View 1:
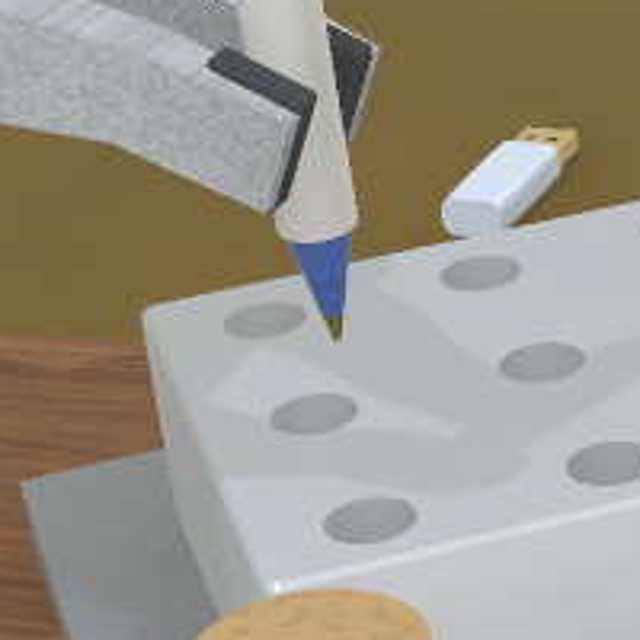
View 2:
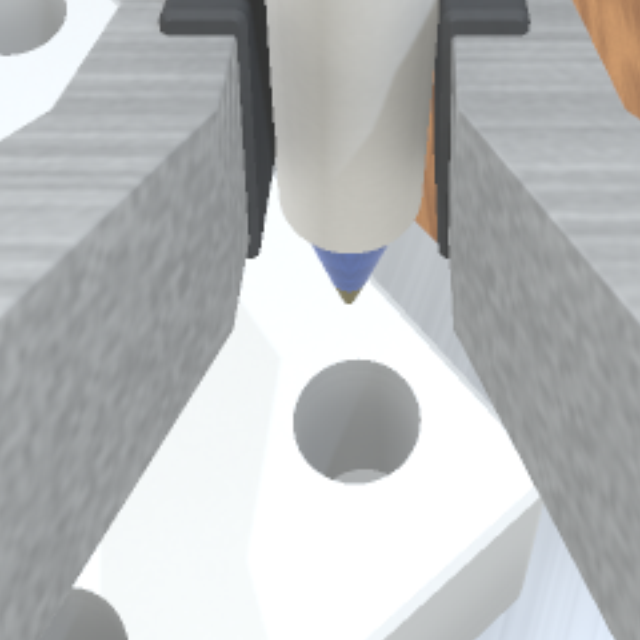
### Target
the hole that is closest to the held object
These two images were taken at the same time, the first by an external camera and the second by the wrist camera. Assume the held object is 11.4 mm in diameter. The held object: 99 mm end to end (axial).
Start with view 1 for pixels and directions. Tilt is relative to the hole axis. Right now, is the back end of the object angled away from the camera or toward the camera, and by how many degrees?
Toward the camera, 2 degrees
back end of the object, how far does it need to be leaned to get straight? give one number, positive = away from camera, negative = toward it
+2°
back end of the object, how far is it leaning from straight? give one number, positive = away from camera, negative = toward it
-2°
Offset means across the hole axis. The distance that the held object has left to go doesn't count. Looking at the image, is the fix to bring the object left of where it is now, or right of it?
The fix is to bring it right.
